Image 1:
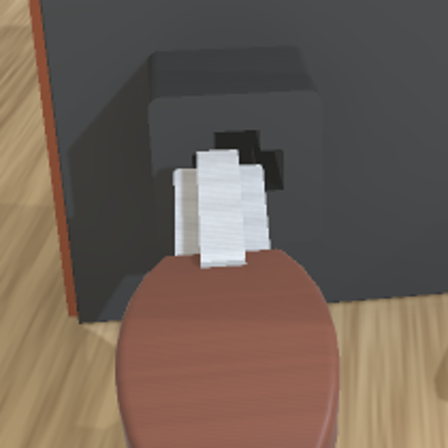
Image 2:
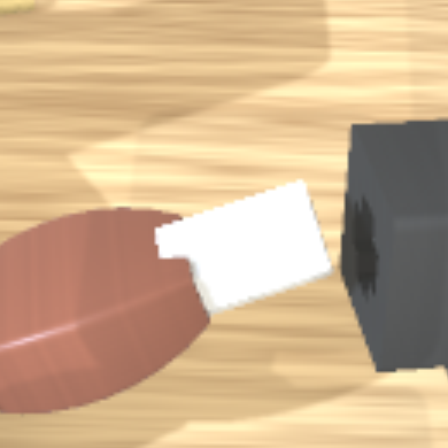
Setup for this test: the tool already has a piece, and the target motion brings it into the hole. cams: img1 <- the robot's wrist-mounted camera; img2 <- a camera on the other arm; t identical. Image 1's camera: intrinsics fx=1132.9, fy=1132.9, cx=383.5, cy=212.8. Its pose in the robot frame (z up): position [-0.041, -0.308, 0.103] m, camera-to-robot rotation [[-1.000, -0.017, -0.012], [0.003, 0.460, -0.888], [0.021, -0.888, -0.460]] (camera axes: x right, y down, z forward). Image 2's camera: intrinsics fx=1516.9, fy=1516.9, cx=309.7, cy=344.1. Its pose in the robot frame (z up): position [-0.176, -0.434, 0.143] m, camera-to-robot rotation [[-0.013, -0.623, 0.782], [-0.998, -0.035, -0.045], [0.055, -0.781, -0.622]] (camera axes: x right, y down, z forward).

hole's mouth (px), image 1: (238, 172)
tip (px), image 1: (219, 180)
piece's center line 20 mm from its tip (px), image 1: (225, 297)
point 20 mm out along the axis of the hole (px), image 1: (251, 242)
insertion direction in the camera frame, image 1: [-0.19, -0.46, 0.87]
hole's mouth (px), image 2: (365, 247)
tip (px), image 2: (319, 227)
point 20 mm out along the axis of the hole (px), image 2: (203, 259)
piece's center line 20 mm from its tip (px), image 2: (165, 277)
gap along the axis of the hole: 5.3 mm
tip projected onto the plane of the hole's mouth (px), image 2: (360, 224)
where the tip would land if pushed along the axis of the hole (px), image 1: (217, 163)

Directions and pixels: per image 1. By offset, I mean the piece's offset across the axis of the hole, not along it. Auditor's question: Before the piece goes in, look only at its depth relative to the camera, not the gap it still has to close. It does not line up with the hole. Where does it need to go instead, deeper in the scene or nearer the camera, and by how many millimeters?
Deeper in the scene, 1.8 mm

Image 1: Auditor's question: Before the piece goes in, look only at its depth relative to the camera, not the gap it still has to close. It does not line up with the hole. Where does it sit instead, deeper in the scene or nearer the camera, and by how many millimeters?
Nearer the camera, 1.8 mm

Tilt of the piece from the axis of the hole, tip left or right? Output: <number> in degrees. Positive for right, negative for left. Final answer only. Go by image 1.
4

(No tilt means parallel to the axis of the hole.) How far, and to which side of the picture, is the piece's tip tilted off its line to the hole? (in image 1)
4° to the right

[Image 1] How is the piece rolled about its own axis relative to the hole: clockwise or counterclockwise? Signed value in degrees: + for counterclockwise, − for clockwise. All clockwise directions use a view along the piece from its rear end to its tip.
1

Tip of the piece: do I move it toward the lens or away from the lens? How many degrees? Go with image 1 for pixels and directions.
Away from the lens, 19°

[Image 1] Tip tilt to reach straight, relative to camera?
19° away from the camera.

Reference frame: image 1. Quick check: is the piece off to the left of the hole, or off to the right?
It's off to the left.

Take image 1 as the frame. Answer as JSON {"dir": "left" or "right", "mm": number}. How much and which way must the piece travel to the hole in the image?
{"dir": "right", "mm": 2.7}

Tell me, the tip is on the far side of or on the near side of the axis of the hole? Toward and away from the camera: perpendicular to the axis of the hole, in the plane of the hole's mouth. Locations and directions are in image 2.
far side

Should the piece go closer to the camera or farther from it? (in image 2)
Closer

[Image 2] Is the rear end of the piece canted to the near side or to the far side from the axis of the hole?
far side

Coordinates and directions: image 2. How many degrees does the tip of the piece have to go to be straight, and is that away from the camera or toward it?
13°, away from the camera
